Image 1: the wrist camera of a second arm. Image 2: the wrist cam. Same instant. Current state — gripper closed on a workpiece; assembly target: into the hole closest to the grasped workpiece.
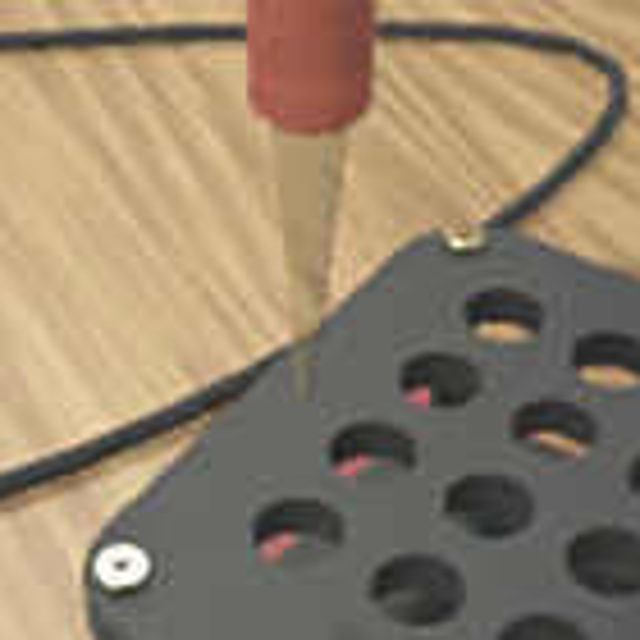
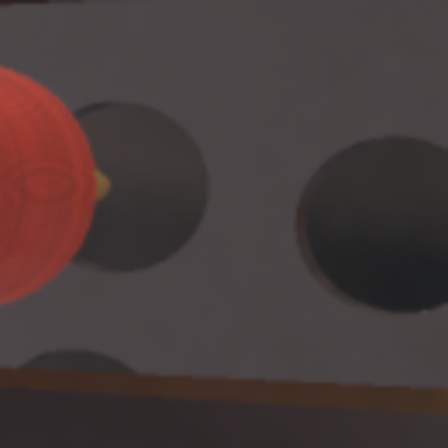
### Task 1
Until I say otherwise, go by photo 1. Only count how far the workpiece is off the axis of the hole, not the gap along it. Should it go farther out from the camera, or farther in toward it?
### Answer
Farther in toward the camera, 1 mm.
